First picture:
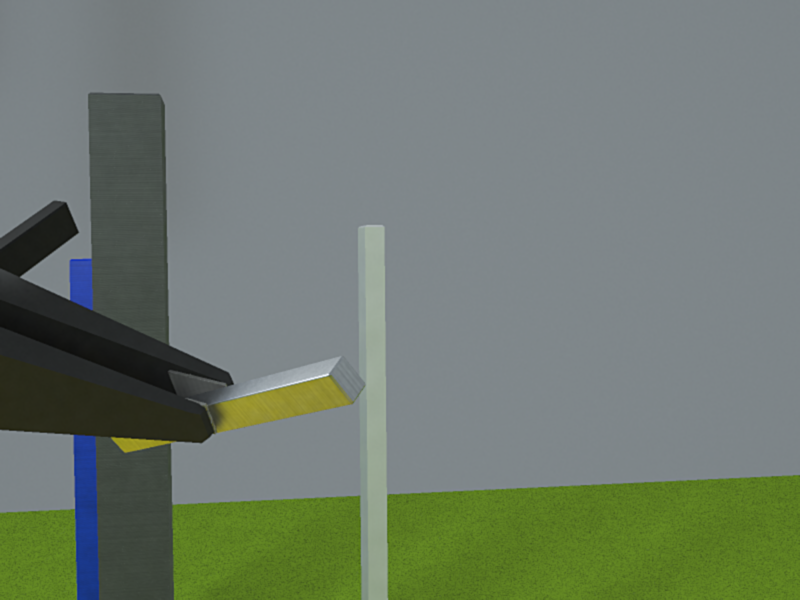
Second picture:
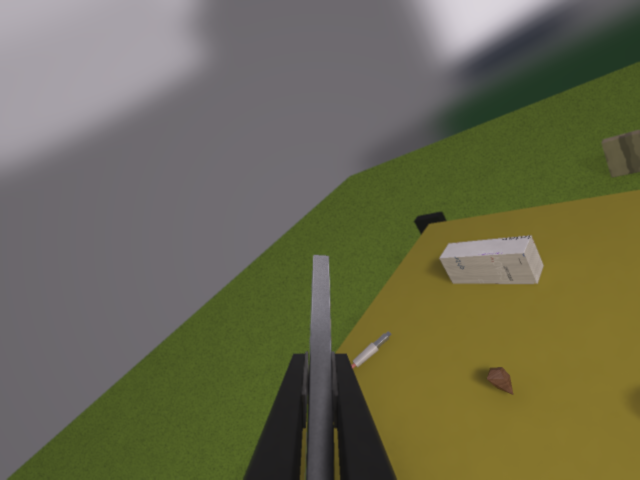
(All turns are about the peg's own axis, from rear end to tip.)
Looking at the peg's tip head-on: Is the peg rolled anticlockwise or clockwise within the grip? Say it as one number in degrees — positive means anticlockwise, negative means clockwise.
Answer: +4
